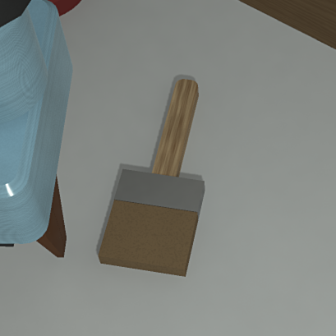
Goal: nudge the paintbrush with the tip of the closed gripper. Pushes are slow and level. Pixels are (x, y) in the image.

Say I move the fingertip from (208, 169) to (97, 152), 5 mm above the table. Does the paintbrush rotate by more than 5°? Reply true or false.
true
